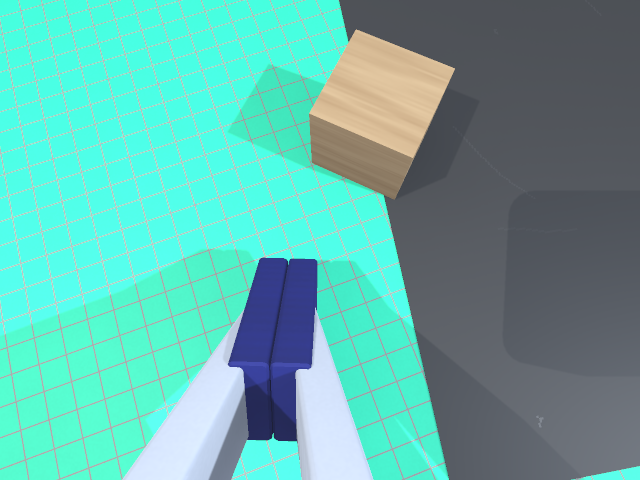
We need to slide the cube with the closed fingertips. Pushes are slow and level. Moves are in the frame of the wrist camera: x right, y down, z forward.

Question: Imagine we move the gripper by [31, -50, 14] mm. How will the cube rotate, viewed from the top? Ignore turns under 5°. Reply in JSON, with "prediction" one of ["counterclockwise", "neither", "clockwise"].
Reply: {"prediction": "counterclockwise"}
